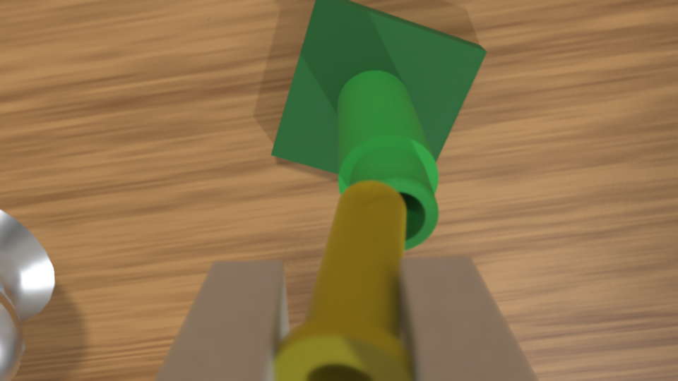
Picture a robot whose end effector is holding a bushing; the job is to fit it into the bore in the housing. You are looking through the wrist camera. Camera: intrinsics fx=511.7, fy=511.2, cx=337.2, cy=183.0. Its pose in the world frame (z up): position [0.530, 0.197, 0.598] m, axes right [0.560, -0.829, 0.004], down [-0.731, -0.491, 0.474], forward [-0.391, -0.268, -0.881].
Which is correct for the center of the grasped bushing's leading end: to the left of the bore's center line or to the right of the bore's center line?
left

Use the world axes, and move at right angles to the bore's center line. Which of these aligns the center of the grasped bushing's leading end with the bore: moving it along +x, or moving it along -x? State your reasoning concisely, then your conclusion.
Move right ≈ 3.2 mm, along [0.70, -0.72, 0.00]
Move to the far side ≈ 8.4 mm, along [-0.72, -0.70, 0.00]
x: 3.2 × 0.7 + 8.4 × -0.72 = -3.8 mm
Answer: -x

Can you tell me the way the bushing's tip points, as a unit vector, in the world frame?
[0.08, -0.12, -0.99]

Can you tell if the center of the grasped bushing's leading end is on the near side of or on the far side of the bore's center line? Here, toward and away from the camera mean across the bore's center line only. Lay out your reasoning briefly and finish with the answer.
Tip at (371, 211), bore at (395, 217)
Gap along the axis ≈ 10.6 mm
Pushed straight in, it lands at (366, 173)
Its miss has a component of 48.2 px to the near side
Scale that way ≈ 5.74 px/mm
Offset = 48.2 / 5.74 = 8.4 mm
Answer: near side

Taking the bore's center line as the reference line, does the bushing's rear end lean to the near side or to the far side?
near side

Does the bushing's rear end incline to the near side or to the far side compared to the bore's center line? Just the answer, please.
near side

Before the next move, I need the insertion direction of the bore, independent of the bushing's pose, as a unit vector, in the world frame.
[0.00, 0.00, -1.00]

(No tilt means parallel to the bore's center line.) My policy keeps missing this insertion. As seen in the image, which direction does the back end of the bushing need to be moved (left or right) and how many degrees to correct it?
Right, 8 degrees

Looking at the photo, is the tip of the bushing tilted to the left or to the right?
To the right.
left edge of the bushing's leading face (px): (337, 213)
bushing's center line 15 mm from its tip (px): (358, 285)
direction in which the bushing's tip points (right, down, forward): [0.14, -0.47, 0.87]
